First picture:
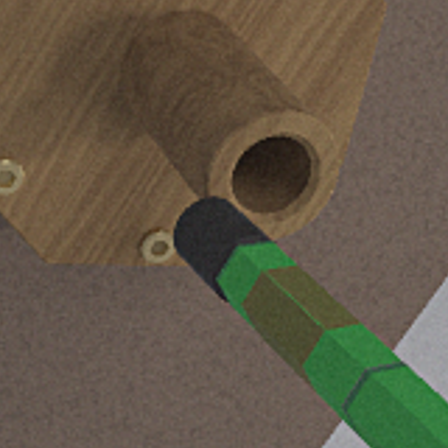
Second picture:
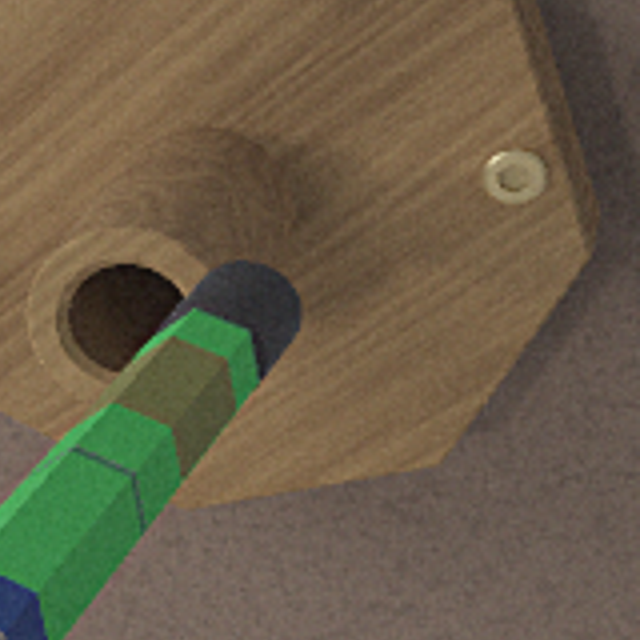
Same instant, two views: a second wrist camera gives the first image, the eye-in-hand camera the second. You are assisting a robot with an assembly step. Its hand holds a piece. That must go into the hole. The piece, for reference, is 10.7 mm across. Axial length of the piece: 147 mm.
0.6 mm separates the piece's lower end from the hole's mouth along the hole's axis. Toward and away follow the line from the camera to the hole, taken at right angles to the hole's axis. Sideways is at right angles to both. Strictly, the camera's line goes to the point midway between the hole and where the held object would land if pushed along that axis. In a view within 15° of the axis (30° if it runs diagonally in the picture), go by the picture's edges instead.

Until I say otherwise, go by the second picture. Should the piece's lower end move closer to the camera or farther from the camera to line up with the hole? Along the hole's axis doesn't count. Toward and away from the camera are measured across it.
farther
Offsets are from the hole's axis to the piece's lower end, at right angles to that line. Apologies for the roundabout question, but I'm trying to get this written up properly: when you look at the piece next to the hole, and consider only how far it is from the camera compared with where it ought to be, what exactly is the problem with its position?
It's too close to the camera
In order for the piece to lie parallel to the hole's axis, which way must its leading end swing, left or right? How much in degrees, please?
4.7° left
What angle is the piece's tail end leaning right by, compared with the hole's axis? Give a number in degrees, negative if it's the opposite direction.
-4.7
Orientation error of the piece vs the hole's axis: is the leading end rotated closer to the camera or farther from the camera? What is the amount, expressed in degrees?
3.2° closer
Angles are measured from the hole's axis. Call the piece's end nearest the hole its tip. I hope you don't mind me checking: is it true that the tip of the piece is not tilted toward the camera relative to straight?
No
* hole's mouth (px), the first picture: (274,178)
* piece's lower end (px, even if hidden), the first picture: (203,227)
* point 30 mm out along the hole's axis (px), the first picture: (364,282)
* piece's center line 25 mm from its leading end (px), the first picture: (287,308)
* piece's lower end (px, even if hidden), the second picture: (249,306)
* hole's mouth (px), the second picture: (126,323)
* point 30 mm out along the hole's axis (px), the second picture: (54,433)
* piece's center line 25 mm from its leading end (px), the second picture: (172,399)
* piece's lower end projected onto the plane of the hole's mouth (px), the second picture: (250,305)
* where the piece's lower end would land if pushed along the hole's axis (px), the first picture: (202,225)
